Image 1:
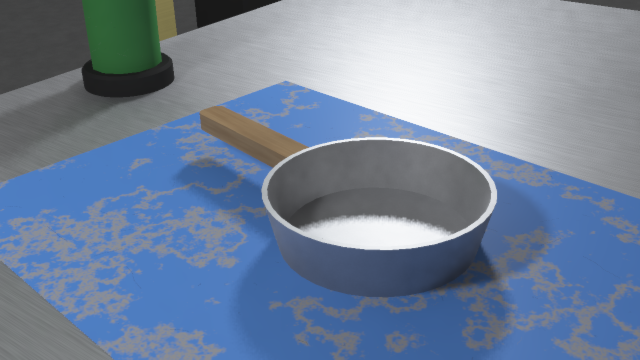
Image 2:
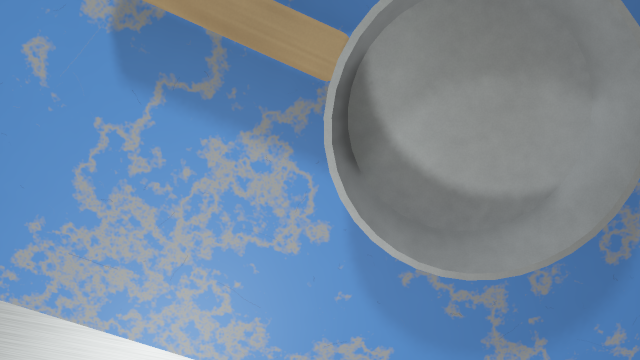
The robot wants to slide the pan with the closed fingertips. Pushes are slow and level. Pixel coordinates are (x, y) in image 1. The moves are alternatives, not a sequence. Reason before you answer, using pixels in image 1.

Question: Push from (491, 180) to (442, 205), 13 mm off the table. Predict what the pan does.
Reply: Center of mass: (366, 214)
Looking along the push, its line passes 26 mm left of the center of mass.
Pushing on the left turns it clockwise.
Answer: It slides, and turns clockwise by about 10° (seen from above).

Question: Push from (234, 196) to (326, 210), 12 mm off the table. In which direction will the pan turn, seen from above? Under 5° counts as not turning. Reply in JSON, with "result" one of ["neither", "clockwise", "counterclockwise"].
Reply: Center of mass: (366, 214)
The line of the push goes through the center of mass.
That leaves almost no lever to turn it.
Answer: {"result": "neither"}

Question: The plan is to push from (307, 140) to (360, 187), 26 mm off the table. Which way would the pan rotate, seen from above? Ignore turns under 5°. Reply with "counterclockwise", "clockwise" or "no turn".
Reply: Center of mass: (366, 214)
Looking along the push, its line passes 3 mm left of the center of mass.
That leaves almost no lever to turn it.
Answer: no turn
